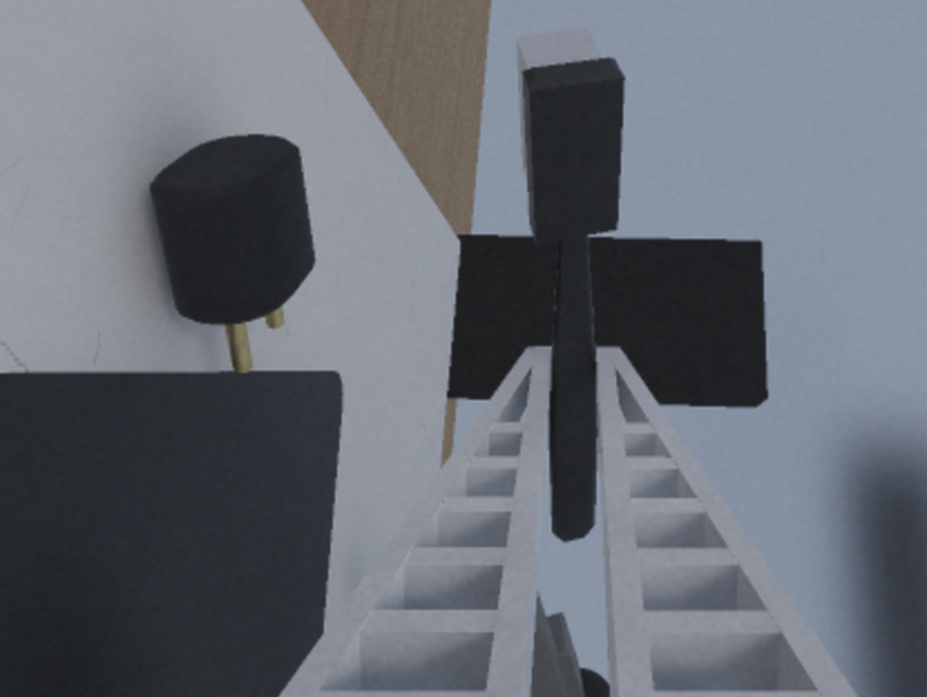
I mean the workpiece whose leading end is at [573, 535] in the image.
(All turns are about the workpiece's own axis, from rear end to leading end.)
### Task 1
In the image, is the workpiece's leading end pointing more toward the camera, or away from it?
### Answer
away
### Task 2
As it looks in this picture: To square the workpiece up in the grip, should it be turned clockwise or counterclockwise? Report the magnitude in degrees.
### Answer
14° clockwise
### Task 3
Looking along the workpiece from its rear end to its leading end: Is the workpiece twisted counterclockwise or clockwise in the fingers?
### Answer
counterclockwise
